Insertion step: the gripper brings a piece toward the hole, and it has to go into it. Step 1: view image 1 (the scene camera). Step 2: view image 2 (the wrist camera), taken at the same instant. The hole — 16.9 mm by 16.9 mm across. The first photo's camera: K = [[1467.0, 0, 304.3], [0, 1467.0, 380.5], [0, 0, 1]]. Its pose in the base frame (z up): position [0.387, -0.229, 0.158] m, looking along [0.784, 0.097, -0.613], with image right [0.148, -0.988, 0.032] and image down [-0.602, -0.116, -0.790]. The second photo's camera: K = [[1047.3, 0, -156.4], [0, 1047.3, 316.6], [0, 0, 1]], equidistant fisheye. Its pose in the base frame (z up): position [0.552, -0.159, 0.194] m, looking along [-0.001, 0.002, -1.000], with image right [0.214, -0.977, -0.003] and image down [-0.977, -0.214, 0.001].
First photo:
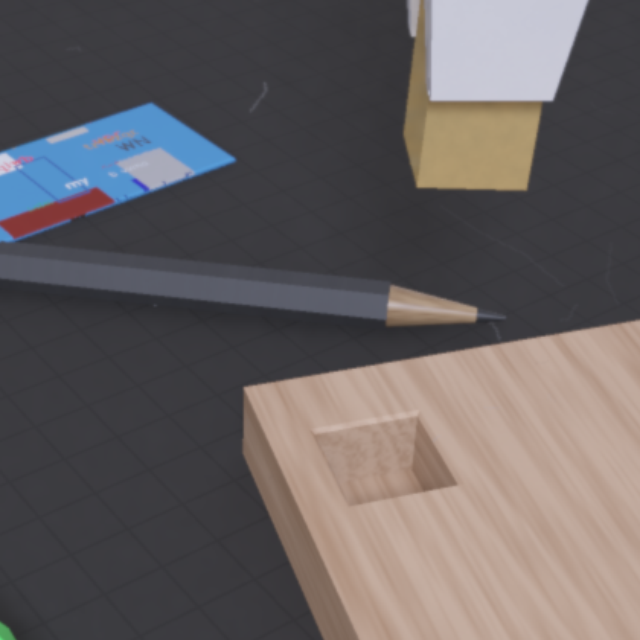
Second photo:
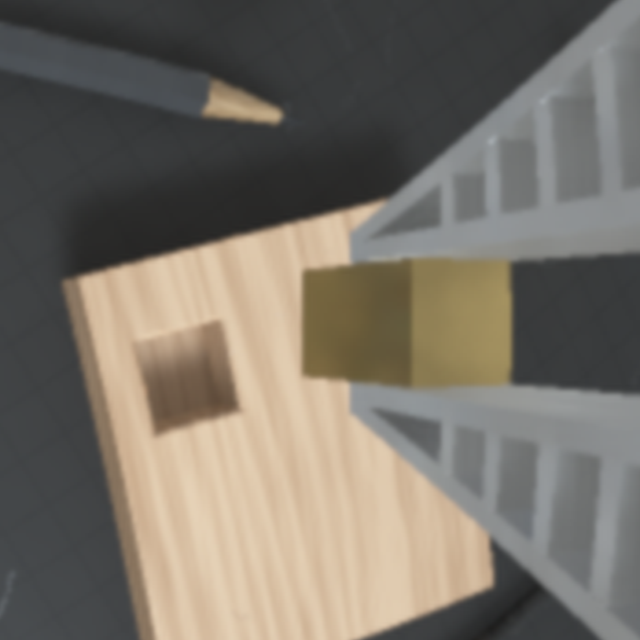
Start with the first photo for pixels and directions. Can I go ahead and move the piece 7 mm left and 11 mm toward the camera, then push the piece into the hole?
Not yet. Turn the piece 14° counterclockwise, as seen from its rear end. Then make that move, and slide it straight in.
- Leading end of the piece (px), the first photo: (463, 161)
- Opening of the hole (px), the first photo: (385, 456)
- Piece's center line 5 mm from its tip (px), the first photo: (468, 129)
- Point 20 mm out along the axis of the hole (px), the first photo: (394, 349)
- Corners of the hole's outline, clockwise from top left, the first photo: (315, 431), (417, 412), (458, 482), (351, 503)
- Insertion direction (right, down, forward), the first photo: [-0.03, 0.79, 0.61]
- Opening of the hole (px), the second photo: (189, 375)
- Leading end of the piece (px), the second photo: (347, 323)
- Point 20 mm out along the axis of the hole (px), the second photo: (228, 382)
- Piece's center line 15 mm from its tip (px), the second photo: (402, 323)
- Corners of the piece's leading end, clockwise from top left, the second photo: (301, 269), (389, 271), (390, 375), (301, 377)
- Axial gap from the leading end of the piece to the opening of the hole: 45 mm
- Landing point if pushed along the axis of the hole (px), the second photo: (235, 321)
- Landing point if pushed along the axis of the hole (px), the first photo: (435, 414)
